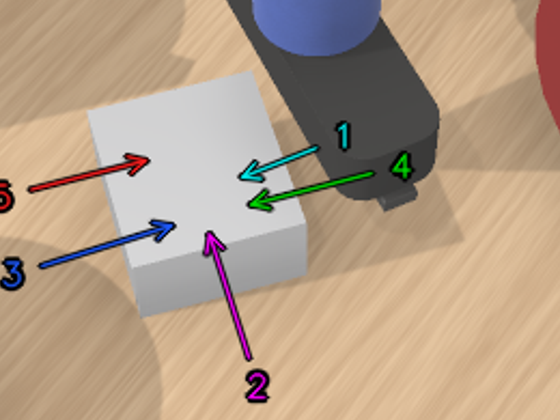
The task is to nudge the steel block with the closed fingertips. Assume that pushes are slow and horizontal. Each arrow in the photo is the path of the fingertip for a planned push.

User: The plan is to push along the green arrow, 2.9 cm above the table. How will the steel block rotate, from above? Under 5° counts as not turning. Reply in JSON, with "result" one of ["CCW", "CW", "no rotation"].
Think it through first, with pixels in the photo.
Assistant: The push goes from (372, 173) to (251, 204).
In the photo, it goes mostly left.
The center of mass is at (196, 193). Projected to the push's height, it's at (195, 178).
The push's line passes below the center of mass.
Pushing left, below the center of mass, turns it clockwise.
Answer: {"result": "CW"}
